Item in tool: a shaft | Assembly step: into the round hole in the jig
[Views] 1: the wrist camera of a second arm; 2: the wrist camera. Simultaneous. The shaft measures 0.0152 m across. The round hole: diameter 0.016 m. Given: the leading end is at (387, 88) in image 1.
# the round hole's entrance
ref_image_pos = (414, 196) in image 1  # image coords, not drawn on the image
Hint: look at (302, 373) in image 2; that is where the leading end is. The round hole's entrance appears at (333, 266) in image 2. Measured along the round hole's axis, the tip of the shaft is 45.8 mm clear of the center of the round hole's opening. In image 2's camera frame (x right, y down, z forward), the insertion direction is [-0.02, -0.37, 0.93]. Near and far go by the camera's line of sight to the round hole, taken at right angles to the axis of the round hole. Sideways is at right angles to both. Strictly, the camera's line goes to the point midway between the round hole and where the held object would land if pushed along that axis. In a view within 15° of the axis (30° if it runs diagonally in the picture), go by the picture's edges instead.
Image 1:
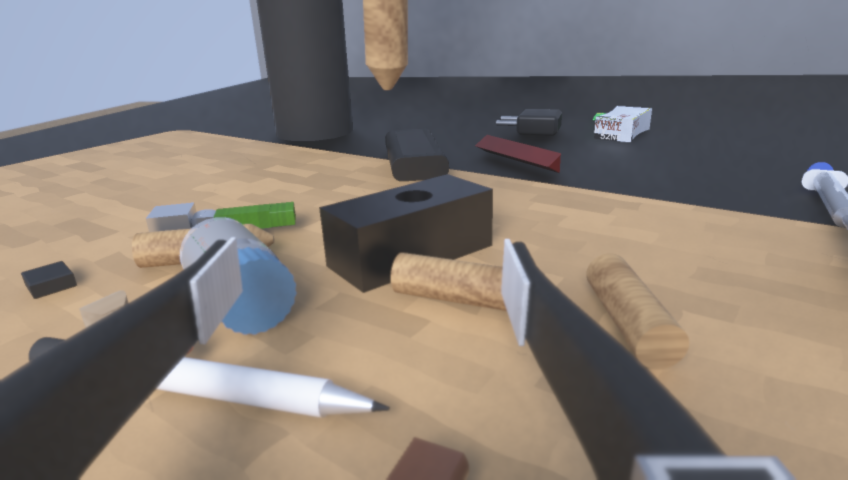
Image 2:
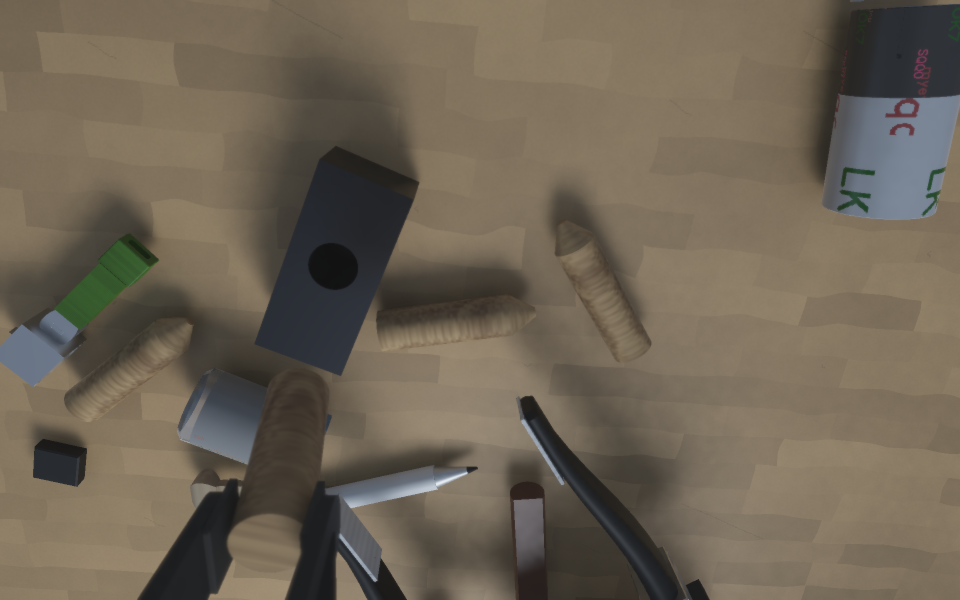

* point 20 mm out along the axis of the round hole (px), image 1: (411, 149)
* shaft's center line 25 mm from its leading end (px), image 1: (385, 15)
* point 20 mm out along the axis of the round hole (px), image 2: (320, 288)
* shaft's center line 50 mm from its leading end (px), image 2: (275, 515)
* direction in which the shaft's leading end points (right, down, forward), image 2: [-0.13, -0.46, 0.88]
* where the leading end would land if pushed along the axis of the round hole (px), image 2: (334, 307)
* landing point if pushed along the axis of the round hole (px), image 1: (394, 206)

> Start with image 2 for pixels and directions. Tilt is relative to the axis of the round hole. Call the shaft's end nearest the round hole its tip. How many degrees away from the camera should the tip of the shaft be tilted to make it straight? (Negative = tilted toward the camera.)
1.8°

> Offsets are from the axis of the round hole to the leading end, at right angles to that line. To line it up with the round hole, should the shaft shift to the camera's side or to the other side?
the camera's side

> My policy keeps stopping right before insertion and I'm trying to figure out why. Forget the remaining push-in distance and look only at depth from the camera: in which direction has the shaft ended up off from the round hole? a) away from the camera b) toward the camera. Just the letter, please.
a

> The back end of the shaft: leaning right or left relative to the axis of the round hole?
right

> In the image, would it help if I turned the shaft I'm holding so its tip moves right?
Yes

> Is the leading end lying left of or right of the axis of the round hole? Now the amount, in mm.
right, 6.4 mm

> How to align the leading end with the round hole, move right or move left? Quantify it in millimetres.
left, 6.4 mm

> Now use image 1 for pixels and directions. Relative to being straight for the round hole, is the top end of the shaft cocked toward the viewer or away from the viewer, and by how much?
Toward the viewer, 8.3°

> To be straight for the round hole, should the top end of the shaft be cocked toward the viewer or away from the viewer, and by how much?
Away from the viewer, 8.3°
